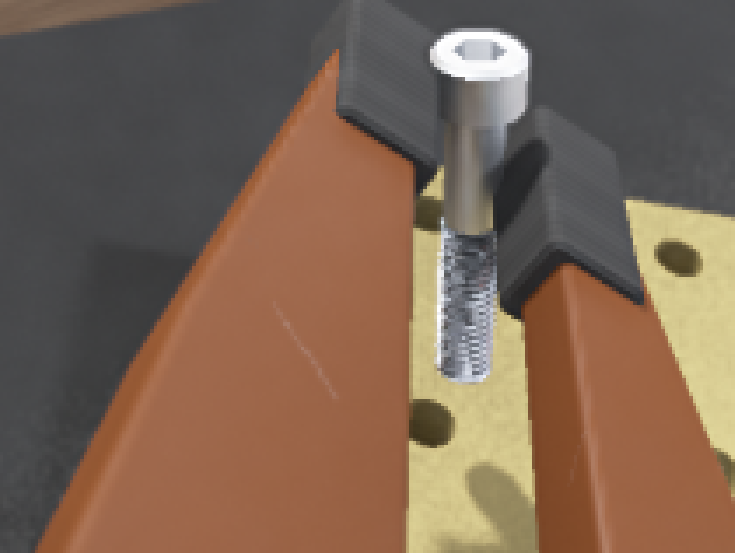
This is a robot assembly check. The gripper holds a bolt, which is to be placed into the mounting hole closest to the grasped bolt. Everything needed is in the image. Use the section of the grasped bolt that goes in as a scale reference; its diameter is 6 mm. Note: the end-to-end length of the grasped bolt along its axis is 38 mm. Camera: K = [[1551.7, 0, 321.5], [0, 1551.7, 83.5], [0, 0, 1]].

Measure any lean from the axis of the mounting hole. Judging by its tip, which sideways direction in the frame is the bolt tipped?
Right

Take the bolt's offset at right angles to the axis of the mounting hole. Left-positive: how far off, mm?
-1.5 mm

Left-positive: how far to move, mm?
1.5 mm

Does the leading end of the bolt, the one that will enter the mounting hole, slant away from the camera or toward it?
toward

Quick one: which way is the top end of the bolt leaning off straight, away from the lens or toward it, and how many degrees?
Away from the lens, 7°
